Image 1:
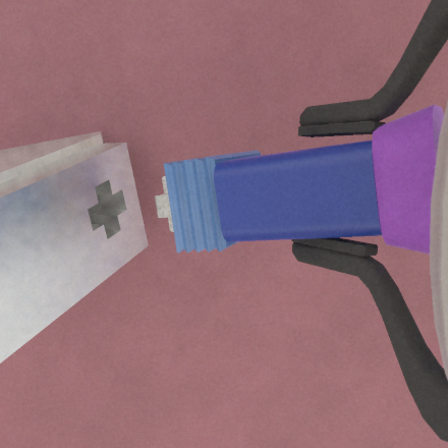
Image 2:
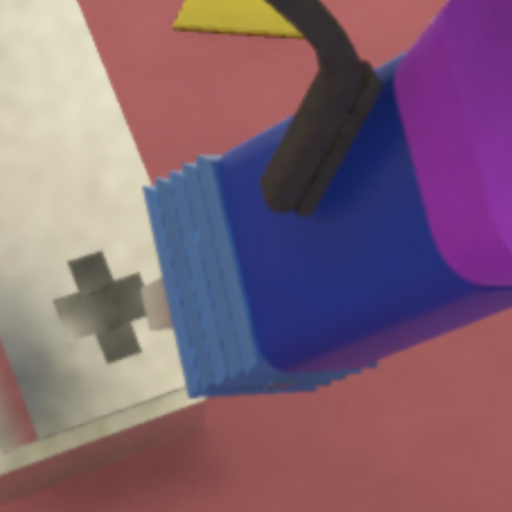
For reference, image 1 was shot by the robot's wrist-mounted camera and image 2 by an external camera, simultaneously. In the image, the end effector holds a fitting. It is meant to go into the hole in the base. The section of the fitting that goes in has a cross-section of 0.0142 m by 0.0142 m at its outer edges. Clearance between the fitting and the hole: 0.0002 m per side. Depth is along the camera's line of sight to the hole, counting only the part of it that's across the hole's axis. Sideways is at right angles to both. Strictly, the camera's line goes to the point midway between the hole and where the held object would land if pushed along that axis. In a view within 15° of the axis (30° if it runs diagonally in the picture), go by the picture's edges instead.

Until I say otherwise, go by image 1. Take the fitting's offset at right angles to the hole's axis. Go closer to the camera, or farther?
Closer.
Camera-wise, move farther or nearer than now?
Nearer
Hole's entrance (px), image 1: (108, 209)
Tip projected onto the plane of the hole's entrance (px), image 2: (120, 341)
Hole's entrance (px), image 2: (104, 306)
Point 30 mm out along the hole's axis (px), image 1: (208, 212)
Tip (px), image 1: (171, 202)
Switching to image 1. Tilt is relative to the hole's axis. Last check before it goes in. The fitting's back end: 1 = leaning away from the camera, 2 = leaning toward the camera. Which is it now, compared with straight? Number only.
2
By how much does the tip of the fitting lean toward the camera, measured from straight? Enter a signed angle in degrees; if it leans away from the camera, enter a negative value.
-2.5°
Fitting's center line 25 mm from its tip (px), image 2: (317, 247)
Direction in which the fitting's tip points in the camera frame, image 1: [-0.86, 0.08, 0.50]
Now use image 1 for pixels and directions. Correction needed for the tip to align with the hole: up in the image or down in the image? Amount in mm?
2.2 mm down
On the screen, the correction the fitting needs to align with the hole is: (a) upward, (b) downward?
(b) downward
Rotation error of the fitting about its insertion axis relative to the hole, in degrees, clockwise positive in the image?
+12.7
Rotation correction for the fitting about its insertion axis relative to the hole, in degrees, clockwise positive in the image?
-12.7
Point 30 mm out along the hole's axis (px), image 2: (227, 242)
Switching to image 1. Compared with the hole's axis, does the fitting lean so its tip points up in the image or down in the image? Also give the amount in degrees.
5.5° down
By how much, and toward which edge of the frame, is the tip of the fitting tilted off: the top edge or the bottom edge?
5.5° toward the bottom edge
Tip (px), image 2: (187, 309)
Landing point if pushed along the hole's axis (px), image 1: (119, 201)
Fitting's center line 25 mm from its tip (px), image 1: (261, 194)
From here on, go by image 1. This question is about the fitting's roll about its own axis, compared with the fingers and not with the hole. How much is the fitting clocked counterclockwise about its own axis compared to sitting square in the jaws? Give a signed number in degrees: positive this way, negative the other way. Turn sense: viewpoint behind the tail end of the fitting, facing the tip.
+6.8
